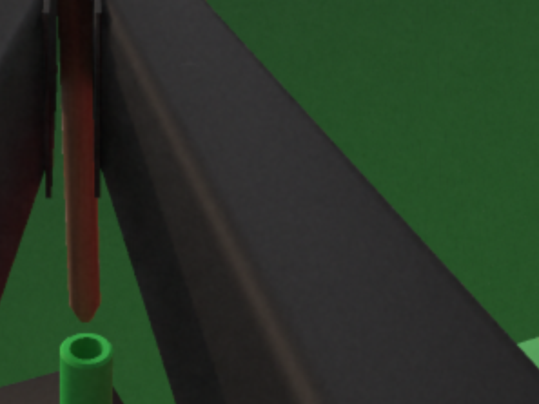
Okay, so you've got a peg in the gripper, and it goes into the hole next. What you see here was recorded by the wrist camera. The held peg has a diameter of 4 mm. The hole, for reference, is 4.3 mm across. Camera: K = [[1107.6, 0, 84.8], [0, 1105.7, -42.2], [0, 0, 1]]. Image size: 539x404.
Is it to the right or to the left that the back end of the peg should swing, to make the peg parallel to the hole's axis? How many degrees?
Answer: 2° right
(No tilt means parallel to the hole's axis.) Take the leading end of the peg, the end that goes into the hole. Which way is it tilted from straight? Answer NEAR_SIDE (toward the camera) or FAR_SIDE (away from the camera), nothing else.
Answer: FAR_SIDE
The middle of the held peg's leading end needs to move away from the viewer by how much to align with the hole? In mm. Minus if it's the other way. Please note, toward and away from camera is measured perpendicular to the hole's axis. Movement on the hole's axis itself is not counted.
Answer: -3
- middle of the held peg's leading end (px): [85, 317]
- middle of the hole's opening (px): [86, 348]
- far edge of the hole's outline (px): [86, 337]
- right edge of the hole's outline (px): [103, 348]
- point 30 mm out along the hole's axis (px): [86, 137]
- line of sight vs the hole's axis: 52°
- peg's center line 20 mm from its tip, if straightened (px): [85, 181]
